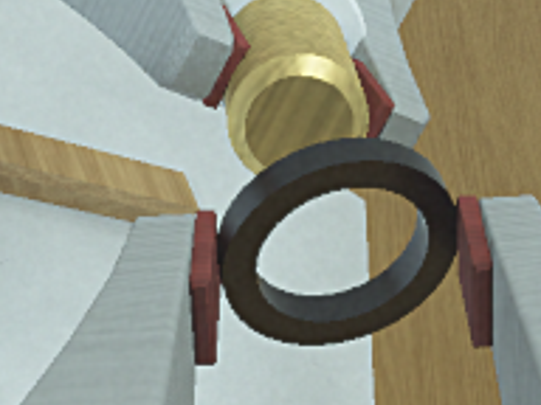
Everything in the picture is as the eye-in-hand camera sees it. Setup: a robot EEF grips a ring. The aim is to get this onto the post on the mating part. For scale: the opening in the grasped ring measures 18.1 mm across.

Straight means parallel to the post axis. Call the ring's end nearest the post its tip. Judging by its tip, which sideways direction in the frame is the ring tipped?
Left
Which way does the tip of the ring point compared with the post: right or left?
Left
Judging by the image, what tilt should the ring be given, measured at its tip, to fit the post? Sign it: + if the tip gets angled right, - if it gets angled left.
6°
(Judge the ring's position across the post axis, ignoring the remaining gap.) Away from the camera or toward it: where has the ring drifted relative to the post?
Away from it
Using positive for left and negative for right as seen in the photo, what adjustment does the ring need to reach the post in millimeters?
+1 mm
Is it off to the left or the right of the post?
right
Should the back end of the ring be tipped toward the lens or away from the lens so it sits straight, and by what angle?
Toward the lens, 20°
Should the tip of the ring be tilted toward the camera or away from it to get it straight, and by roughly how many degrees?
Away from the camera, 20°
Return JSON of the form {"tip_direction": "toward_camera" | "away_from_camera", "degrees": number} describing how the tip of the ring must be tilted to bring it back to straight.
{"tip_direction": "away_from_camera", "degrees": 20}
